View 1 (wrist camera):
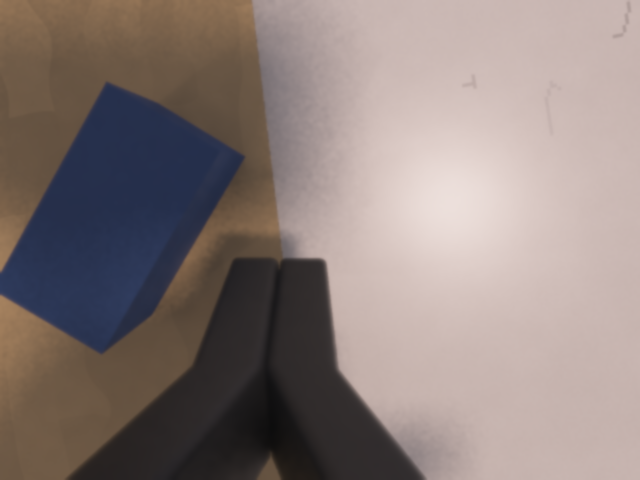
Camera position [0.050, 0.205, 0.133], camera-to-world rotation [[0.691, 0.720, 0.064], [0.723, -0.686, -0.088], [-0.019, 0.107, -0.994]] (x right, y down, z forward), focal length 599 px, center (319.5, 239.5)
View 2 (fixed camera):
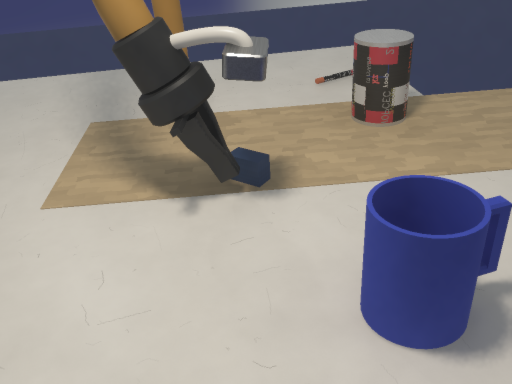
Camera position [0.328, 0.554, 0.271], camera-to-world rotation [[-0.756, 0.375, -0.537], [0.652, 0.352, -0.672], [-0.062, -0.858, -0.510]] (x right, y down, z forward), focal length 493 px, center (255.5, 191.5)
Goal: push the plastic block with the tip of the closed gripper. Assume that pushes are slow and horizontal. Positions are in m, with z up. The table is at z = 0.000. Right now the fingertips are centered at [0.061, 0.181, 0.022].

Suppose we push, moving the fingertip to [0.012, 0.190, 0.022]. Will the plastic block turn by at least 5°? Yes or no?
Yes

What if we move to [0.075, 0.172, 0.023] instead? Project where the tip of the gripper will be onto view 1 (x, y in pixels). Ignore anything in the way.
[295, 389]

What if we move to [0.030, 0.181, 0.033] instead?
[146, 188]

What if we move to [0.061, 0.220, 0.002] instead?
[416, 165]
